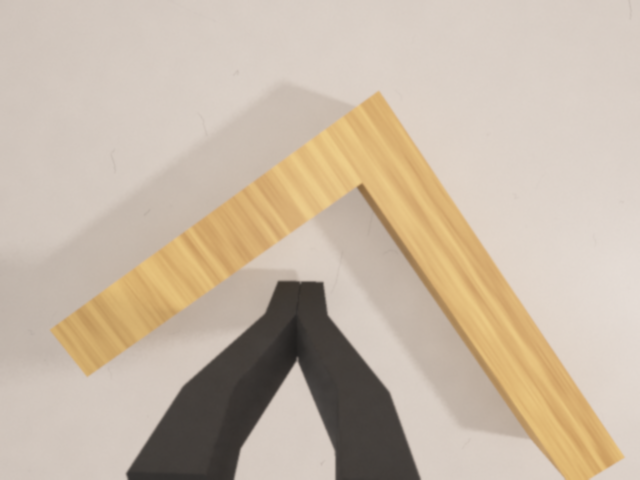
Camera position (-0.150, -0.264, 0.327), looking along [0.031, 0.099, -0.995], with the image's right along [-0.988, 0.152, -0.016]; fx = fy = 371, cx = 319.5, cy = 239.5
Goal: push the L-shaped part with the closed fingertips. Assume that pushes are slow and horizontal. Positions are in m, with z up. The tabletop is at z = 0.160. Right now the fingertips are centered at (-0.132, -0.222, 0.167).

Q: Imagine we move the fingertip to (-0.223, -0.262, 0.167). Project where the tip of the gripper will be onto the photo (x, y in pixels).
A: (498, 181)

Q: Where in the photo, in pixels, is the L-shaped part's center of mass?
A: (356, 273)

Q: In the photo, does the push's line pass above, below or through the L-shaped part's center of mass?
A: Through it

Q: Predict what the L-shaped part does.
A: It slides along with almost no turn.
